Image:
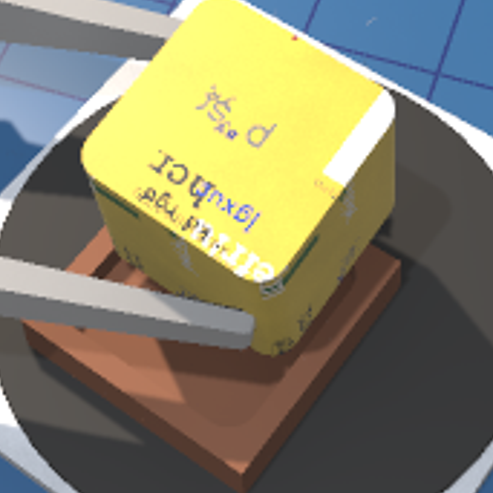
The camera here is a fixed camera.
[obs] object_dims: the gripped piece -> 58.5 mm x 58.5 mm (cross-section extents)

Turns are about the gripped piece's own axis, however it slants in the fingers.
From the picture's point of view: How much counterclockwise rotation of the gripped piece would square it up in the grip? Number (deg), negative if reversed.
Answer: +24.5
